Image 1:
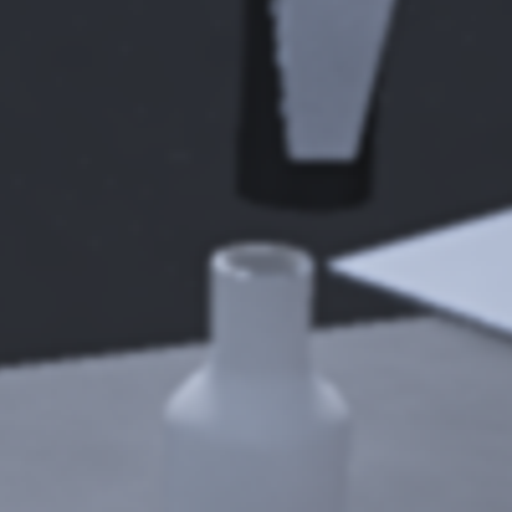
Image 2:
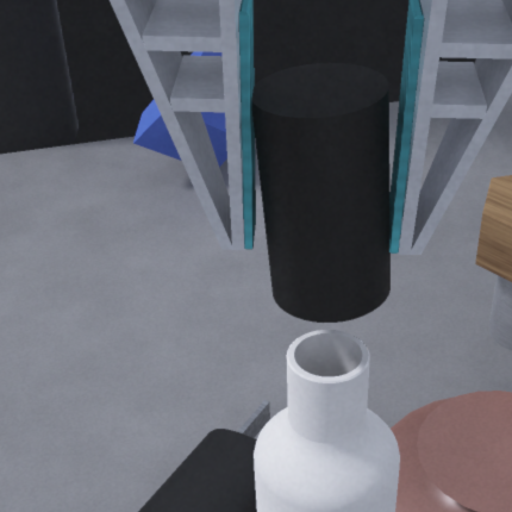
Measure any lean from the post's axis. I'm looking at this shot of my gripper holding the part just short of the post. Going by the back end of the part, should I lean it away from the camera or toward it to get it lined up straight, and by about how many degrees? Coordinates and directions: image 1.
Toward the camera, 4°

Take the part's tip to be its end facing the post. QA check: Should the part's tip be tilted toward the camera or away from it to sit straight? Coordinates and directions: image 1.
The tip should be tilted 4° away from the camera.

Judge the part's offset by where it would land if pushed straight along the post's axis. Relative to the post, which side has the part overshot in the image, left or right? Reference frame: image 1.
Right

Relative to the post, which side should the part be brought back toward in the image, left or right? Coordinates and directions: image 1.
Left
